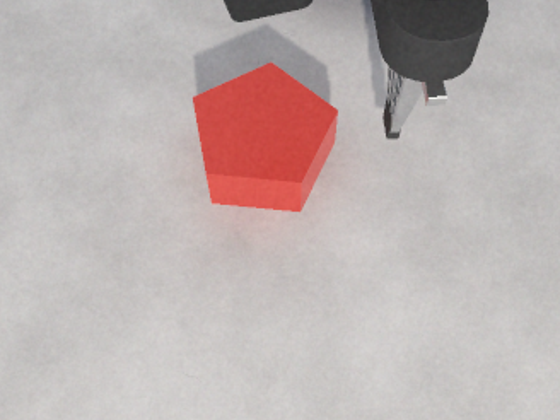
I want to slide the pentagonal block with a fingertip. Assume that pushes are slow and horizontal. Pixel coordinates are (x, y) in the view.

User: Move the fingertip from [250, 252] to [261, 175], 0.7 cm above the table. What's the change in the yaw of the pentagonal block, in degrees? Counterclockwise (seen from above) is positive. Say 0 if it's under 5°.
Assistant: 0

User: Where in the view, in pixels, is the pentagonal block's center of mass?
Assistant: [262, 140]

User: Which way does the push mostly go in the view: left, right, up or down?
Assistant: up
